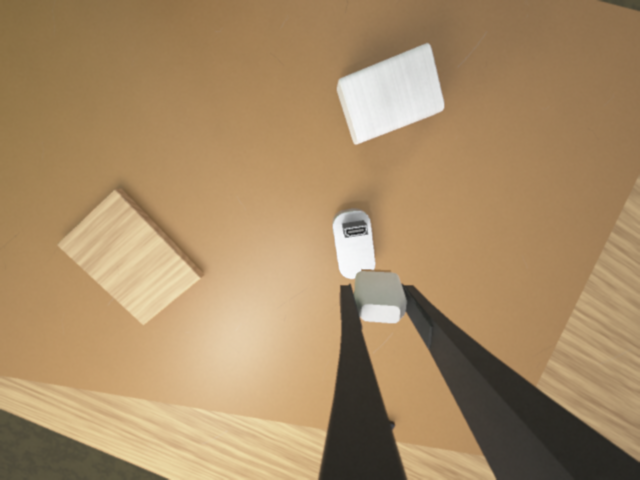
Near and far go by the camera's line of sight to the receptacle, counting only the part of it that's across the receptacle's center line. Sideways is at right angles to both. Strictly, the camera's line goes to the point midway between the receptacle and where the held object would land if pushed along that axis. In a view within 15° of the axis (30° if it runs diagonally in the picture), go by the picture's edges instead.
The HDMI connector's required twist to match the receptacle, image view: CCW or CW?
CCW

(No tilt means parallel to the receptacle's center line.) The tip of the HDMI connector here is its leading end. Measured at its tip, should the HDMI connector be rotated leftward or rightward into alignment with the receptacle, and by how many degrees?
Leftward, 8°

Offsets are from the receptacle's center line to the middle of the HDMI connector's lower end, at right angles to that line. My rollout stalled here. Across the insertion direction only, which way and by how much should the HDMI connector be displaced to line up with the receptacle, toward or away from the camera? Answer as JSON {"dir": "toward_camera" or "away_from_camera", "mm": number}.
{"dir": "toward_camera", "mm": 4.8}

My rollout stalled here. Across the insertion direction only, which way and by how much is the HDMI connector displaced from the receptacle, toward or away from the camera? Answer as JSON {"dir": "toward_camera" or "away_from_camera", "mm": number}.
{"dir": "away_from_camera", "mm": 4.8}

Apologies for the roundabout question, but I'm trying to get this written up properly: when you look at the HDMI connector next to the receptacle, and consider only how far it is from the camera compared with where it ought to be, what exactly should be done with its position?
Move it closer to the camera
